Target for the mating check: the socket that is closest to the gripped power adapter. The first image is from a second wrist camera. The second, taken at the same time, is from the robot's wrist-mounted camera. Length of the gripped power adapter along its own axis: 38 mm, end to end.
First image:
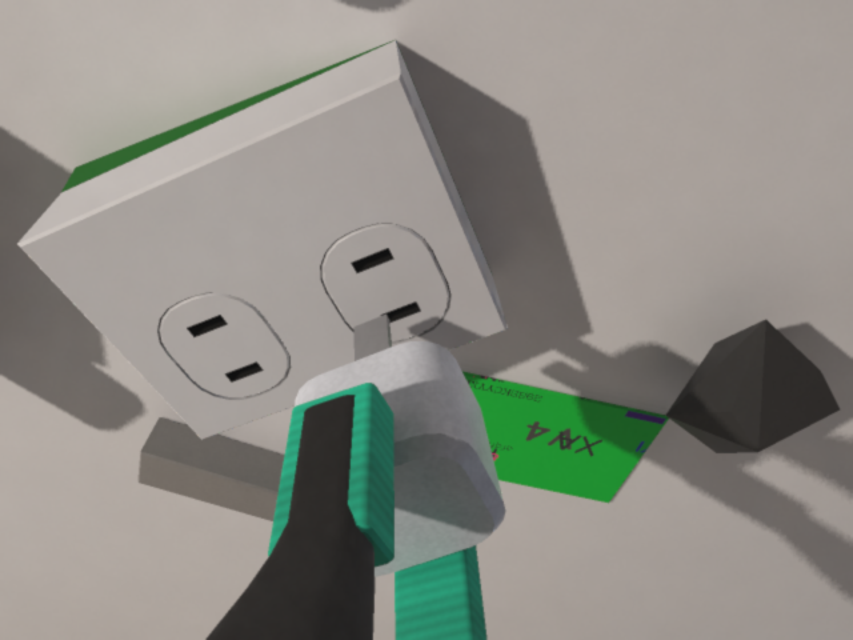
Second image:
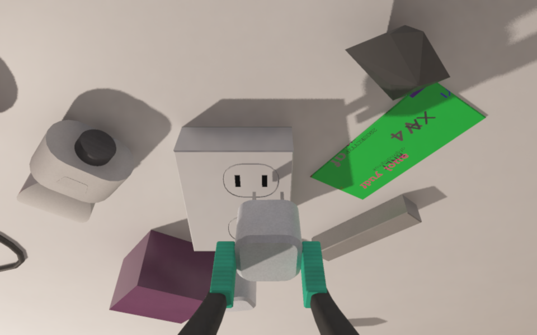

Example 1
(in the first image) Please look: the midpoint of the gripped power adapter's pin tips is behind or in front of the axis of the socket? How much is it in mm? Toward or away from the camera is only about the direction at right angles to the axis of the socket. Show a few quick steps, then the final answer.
The first image: tip at [386, 347], socket at [387, 287]
The second image: tip at [268, 196], socket at [251, 181]
Let g be the gap along the axis, d the offset away from the first image's camera, and s the offset to the right in the first image
s ≈ -0.7 mm
In the first image it looks 10.9 mm out along the axis: 0.56 g + 0.83 d = 10.9
In the second image it looks 8.3 mm across the axis (right is positive): 0.95 d + 0.3 s = 8.3
Solving: g = 6.2 mm, d = 9.0 mm
Answer: 9.0 mm behind
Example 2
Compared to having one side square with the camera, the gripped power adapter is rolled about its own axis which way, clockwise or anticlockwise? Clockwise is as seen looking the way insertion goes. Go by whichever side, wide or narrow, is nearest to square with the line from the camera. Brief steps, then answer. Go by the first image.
Across its tip, its midline runs from [370, 353] to [401, 341]
Square to the camera, that would run from [369, 348] to [403, 345]
So it's rolled about 20° anticlockwise
Answer: Anticlockwise
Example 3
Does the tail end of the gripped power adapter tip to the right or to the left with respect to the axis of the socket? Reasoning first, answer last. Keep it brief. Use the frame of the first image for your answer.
Tip at [386, 347]
30 mm back along its center line: [397, 475]
If it were straight, that would be at [391, 476]
The difference has a component of 5.4 px to the right
At about 6.86 px/mm, that's 5.4 / 6.86 = 0.8 mm
Its tail end leans asin(0.8 / 30) = 2° that way, so its tip points to the left
Answer: Right
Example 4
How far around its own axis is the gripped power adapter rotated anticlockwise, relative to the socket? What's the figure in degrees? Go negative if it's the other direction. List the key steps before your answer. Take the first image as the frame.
Across its tip, its midline runs from [370, 353] to [401, 341]
Matched to the socket, that would run from [370, 353] to [401, 341]
So it's rolled about 0°
Answer: 0
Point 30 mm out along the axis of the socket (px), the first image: [392, 402]
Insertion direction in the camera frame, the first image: [-0.08, -0.60, 0.80]
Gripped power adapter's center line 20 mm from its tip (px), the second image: [268, 228]
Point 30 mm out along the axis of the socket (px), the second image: [248, 229]
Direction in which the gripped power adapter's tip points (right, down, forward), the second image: [-0.01, -0.60, 0.80]
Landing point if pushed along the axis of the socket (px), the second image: [268, 187]
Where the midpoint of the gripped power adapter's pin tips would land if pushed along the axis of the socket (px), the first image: [385, 326]
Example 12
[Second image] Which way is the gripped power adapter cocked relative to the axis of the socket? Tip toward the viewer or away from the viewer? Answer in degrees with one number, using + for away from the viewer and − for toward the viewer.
+2
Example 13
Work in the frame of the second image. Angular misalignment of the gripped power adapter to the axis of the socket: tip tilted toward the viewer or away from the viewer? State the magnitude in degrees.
2° away
